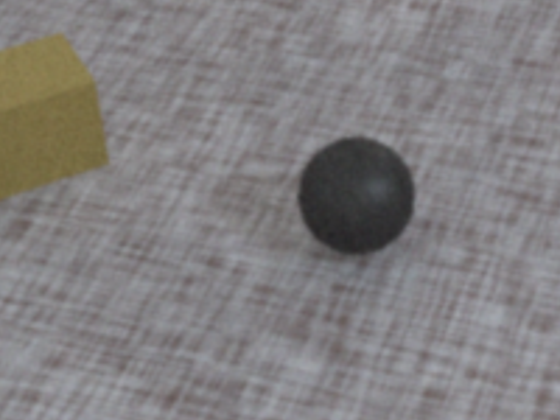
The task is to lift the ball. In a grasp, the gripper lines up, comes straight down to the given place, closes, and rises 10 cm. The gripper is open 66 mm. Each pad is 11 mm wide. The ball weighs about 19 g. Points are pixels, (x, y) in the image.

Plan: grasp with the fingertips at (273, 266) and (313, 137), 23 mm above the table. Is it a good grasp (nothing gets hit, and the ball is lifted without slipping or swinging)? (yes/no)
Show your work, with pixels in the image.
Way in: clear.
The fingers overlap it by 10 mm from their tips.
They only catch its edge, so the first finger pushes it aside.
Answer: no
